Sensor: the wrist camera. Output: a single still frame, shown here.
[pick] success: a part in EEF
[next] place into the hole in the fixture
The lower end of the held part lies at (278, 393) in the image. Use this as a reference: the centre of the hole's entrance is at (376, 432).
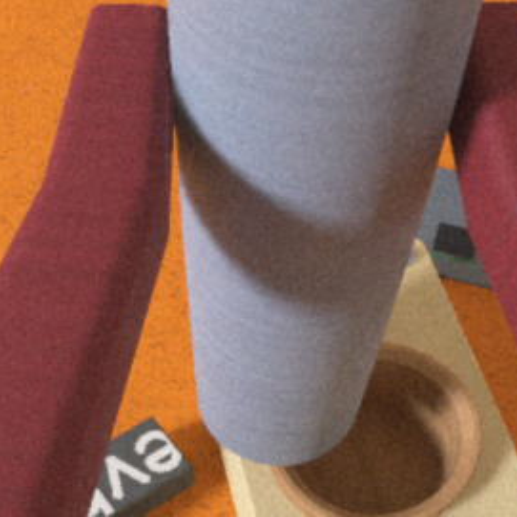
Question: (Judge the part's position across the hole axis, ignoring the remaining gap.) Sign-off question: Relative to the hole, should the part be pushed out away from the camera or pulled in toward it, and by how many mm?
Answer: In toward the camera, 1 mm
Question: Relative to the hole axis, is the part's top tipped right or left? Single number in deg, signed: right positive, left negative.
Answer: 0
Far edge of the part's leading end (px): (298, 328)
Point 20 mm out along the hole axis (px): (393, 394)
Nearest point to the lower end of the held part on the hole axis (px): (380, 422)
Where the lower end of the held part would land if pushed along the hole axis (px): (277, 403)
